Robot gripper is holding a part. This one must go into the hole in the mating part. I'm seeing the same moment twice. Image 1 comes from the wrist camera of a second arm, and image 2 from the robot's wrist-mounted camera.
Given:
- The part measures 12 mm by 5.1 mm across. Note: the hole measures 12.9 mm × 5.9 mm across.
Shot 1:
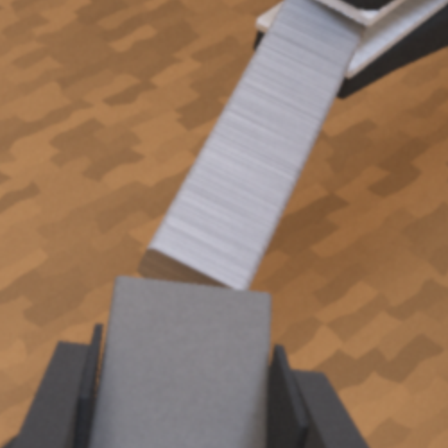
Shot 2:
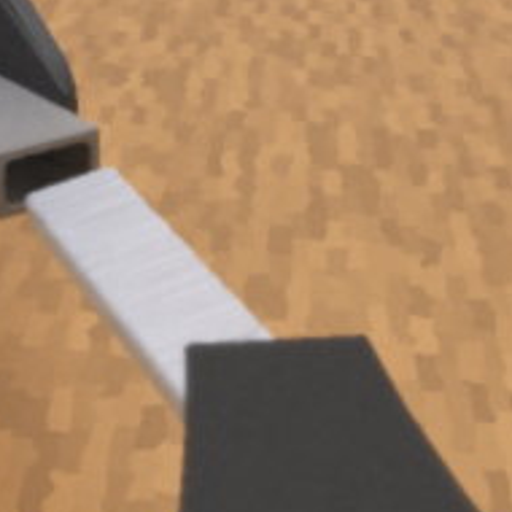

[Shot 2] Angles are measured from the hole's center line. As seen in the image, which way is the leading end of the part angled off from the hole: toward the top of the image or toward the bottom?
top
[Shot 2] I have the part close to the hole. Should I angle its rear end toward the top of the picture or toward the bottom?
Top
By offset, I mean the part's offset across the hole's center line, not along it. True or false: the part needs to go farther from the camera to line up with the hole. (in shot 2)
False
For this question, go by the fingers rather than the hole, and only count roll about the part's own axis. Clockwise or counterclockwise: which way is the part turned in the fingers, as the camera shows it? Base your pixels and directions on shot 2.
counterclockwise
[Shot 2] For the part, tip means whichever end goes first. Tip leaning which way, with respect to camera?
Away from the camera.
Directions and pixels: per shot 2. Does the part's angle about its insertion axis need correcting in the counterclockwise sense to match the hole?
No.
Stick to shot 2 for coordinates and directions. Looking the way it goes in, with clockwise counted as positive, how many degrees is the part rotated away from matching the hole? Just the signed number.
-12
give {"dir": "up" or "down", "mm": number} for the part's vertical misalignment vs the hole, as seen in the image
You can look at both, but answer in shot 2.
{"dir": "down", "mm": 1}
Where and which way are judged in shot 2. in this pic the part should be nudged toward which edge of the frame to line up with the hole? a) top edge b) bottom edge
a
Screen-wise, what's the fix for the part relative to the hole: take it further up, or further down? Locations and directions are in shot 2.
Take it further up on the screen.
